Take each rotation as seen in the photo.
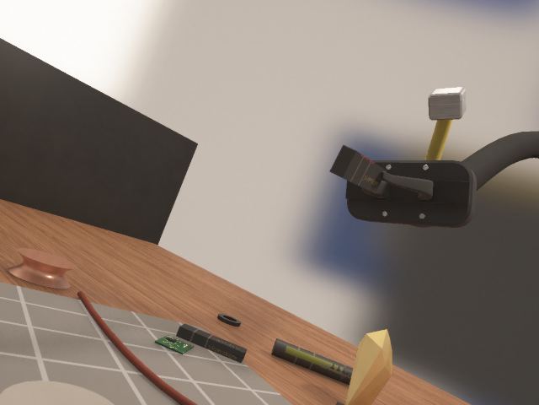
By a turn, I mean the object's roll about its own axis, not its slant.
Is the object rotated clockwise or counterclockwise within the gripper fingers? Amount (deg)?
clockwise, 24°
